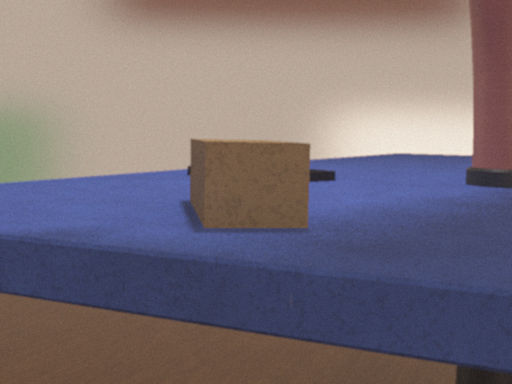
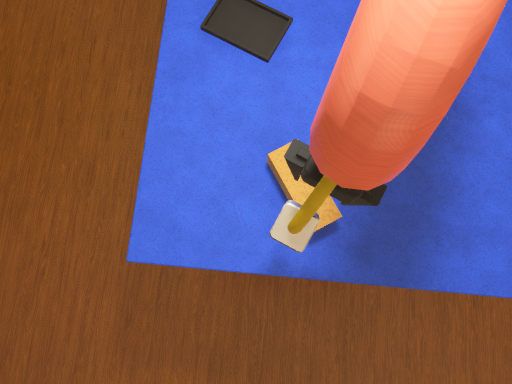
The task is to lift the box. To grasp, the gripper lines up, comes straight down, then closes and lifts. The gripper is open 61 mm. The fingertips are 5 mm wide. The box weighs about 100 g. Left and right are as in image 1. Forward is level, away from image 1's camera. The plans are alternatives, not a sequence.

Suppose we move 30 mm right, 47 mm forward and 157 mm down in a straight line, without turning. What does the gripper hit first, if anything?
The box

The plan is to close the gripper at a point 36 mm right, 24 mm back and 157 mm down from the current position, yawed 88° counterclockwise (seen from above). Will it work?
No

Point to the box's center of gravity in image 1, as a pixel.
[240, 176]

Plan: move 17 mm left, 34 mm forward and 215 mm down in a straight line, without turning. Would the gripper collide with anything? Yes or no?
Yes
